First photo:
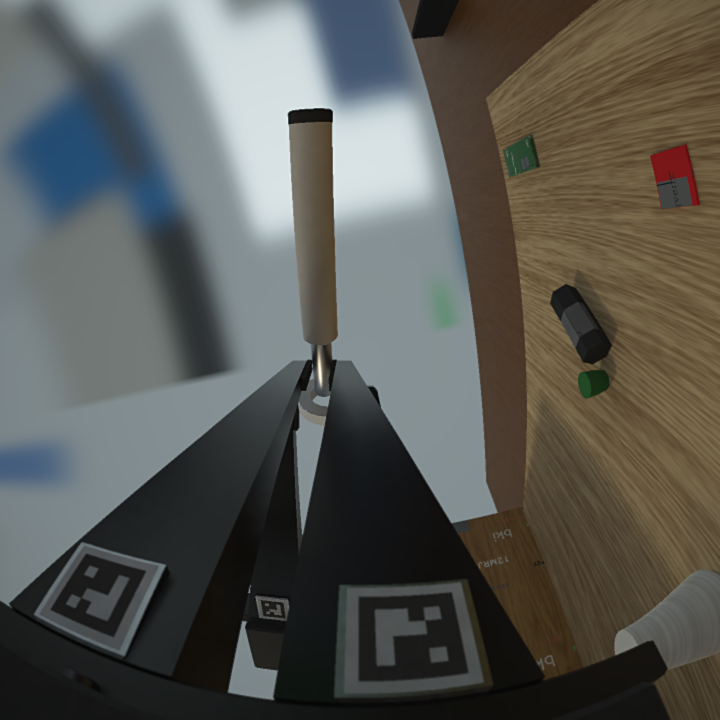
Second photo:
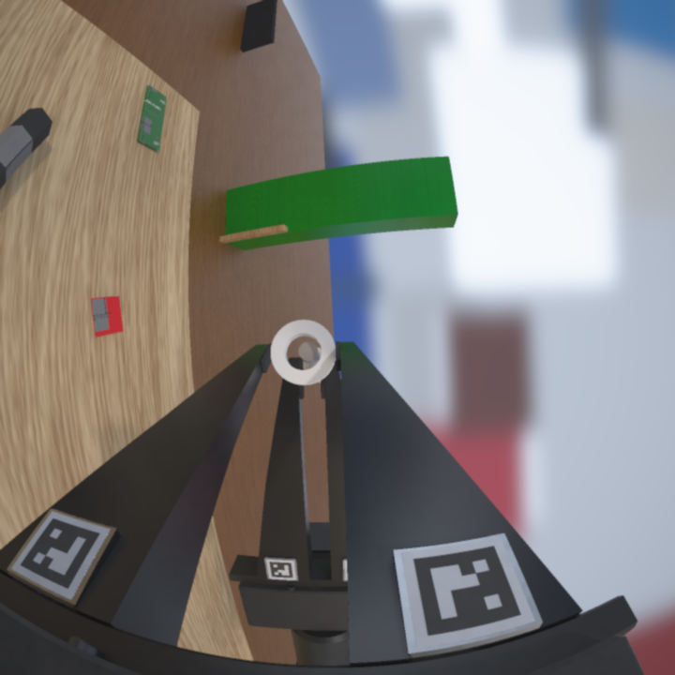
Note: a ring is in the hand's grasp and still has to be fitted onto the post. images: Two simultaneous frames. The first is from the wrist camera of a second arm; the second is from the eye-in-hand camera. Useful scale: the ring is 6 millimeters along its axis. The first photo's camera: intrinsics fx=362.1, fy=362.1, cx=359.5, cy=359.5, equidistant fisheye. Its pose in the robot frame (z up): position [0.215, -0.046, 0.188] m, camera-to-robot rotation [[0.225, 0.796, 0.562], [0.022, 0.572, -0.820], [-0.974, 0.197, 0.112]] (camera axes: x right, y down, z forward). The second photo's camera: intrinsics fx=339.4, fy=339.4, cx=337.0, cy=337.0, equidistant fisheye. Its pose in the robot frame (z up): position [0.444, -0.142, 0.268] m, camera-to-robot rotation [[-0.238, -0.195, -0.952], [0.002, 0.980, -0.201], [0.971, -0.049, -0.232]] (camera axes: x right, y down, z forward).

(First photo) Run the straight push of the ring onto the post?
Yes. It's lined up and straight, so guide it straight on.
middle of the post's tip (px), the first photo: (324,390)
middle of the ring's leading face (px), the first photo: (328,394)
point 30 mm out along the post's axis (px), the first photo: (328,438)
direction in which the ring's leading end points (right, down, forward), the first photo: [0.00, -0.82, -0.58]
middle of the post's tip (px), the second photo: (308,351)
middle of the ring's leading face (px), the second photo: (304,353)
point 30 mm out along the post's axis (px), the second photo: (299,336)
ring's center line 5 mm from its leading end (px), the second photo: (302,351)
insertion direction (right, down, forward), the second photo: [0.01, 0.20, 0.98]
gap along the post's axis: 0.9 mm
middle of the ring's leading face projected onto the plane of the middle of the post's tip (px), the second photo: (304,354)
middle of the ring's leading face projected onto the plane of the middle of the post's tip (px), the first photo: (328,392)
